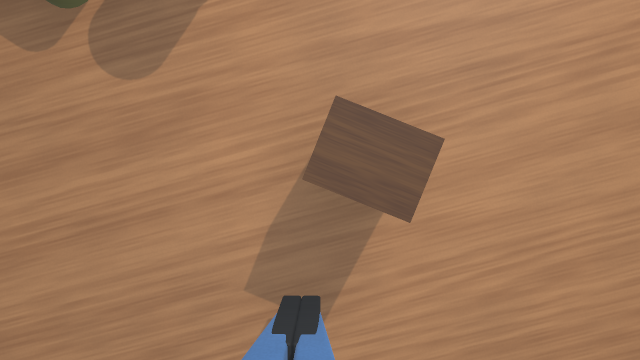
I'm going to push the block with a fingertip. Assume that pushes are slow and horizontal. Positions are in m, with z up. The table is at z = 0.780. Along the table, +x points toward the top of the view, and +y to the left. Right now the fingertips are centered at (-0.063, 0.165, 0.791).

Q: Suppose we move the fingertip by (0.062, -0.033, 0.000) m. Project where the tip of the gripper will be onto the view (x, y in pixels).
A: (384, 154)

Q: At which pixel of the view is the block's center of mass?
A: (364, 162)

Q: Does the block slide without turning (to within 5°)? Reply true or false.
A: false
